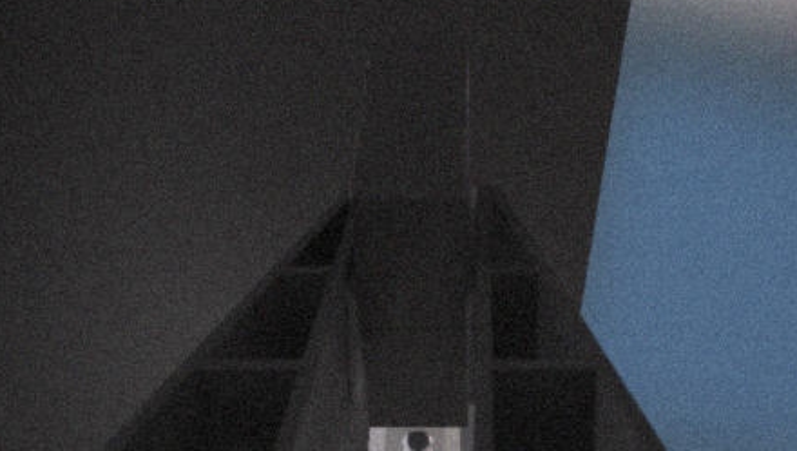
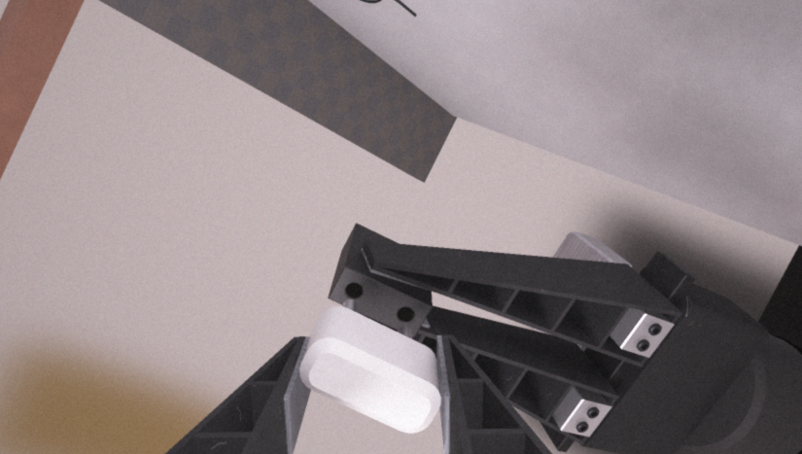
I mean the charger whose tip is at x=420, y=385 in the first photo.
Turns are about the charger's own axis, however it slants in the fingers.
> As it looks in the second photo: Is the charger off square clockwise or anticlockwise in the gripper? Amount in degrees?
Clockwise, 28°

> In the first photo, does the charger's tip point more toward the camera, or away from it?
Toward

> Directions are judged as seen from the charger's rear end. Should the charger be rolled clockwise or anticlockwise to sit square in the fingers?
Anticlockwise
